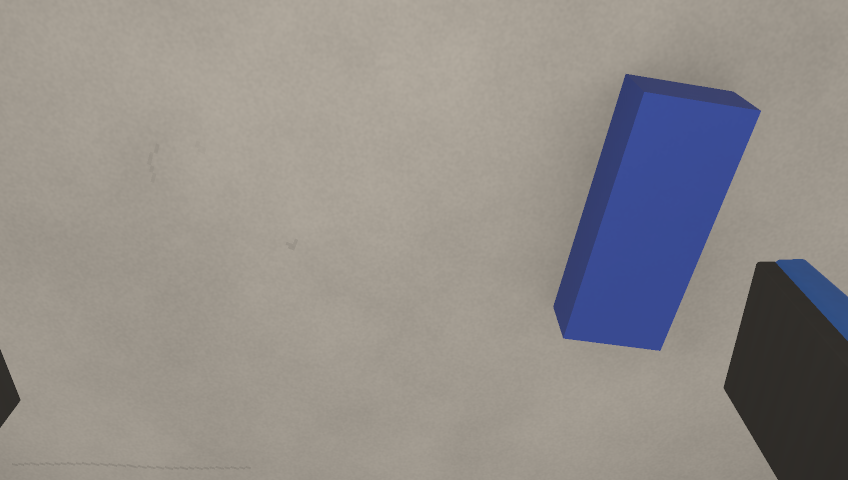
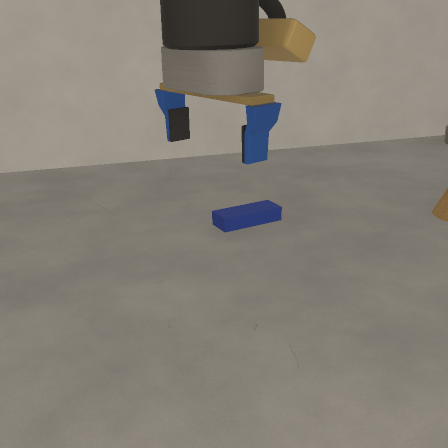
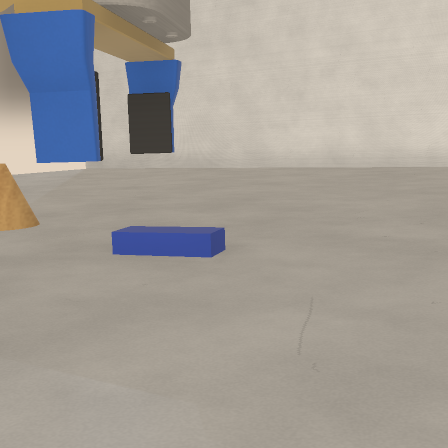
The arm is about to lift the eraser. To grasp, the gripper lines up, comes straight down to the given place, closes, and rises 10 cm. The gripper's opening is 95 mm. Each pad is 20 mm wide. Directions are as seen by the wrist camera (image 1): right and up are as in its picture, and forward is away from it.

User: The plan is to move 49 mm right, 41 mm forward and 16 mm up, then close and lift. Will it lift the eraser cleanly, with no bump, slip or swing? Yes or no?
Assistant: Yes

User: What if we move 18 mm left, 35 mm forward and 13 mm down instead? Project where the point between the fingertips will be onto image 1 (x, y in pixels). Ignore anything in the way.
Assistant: [286, 379]
